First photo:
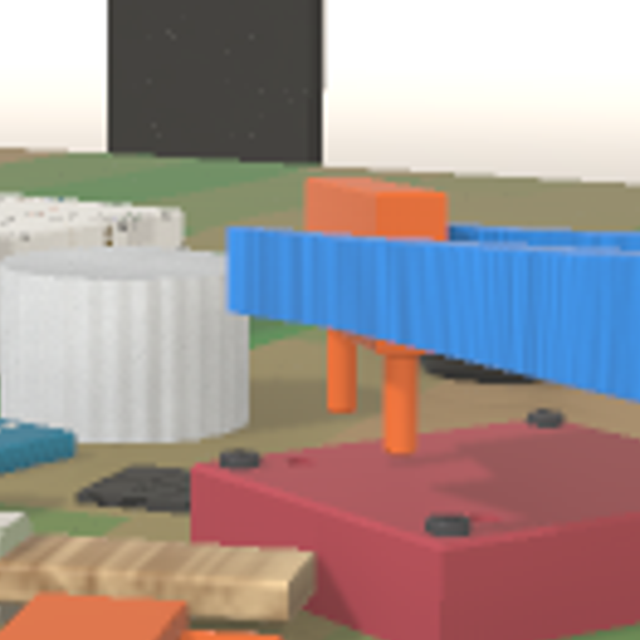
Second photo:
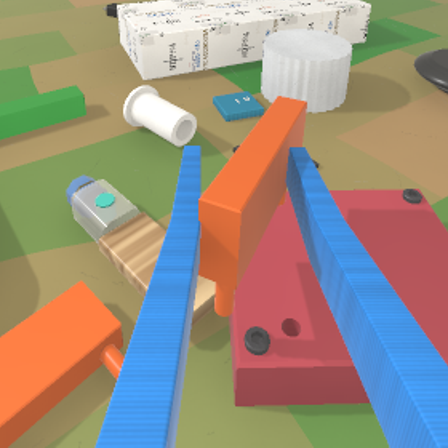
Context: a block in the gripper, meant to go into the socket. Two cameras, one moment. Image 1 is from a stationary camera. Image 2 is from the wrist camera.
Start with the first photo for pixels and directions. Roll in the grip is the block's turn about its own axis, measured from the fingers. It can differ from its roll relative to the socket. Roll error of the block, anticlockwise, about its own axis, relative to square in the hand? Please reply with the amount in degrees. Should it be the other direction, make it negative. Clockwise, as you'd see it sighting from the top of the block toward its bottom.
-26.2

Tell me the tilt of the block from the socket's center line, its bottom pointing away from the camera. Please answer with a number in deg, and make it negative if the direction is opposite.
-3.6

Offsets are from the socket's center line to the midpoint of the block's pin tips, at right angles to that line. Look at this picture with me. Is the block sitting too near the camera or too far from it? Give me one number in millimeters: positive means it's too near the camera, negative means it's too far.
+9.2 mm

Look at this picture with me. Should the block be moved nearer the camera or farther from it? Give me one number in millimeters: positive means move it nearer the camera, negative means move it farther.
-9.2 mm

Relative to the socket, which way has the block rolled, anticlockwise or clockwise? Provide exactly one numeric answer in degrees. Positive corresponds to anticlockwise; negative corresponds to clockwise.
-26.2

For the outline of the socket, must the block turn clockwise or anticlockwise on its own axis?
Anticlockwise
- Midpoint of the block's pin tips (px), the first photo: [369, 432]
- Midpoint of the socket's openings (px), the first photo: [387, 488]
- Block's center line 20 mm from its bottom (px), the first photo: [370, 289]
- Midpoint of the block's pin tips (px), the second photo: [254, 247]
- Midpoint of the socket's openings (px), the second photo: [277, 257]
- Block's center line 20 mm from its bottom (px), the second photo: [259, 188]
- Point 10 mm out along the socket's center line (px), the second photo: [279, 232]
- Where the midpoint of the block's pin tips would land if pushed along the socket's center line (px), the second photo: [253, 273]
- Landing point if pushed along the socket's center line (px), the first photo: [368, 502]

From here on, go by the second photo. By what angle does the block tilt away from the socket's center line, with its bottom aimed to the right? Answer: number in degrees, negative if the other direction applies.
-1.0
